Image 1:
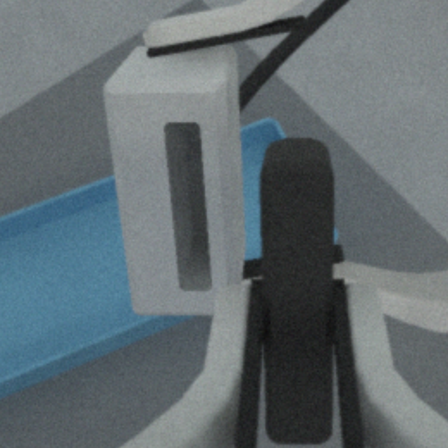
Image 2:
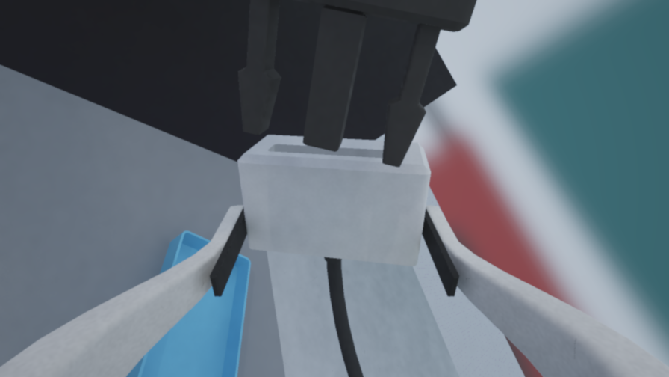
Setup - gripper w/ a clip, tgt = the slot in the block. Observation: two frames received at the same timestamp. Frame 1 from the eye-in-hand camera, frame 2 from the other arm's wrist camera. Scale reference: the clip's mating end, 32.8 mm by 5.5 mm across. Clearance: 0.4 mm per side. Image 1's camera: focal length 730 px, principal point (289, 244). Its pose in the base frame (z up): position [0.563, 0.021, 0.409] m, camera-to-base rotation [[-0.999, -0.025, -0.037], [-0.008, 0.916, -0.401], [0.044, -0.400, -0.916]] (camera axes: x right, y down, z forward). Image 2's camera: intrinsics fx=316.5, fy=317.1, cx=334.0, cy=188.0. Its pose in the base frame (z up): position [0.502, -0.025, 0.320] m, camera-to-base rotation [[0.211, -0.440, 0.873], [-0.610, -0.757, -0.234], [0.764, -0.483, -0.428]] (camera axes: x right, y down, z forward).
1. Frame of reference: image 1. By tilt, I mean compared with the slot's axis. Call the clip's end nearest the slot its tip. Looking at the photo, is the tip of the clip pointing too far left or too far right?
It's pointing too far right.

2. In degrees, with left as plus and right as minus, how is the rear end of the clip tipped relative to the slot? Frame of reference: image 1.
+2.0°

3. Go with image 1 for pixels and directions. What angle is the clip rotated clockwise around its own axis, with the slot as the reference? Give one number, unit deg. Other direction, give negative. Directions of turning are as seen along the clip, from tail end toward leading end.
0.0

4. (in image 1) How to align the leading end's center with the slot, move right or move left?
Left

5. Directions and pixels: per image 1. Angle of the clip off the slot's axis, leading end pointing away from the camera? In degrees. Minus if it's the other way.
+9.9

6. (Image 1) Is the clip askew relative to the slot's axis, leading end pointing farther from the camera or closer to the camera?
Farther

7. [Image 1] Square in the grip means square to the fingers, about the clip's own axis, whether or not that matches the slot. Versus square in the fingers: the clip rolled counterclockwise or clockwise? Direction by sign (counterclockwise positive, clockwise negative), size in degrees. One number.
0.0

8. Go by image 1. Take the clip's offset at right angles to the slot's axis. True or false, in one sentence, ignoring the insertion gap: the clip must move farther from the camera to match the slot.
True, it must move farther from the camera.

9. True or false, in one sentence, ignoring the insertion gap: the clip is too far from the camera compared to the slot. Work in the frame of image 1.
False, it is not too far from the camera.
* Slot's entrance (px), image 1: (189, 211)
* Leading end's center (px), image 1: (298, 224)
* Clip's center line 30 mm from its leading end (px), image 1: (298, 288)
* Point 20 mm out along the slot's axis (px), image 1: (173, 266)
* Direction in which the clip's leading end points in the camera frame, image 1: [0.01, -0.30, 0.95]
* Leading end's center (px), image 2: (322, 144)
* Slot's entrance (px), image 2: (333, 151)
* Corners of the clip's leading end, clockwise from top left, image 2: (241, 131), (253, 124), (399, 157), (400, 167)
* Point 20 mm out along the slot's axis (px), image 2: (334, 67)
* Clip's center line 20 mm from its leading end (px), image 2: (343, 27)
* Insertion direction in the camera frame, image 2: [-0.01, 0.90, 0.43]
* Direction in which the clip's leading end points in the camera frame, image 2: [-0.18, 0.88, 0.44]
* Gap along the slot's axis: 7.8 mm
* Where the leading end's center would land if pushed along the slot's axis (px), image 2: (323, 182)
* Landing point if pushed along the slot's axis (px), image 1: (297, 205)
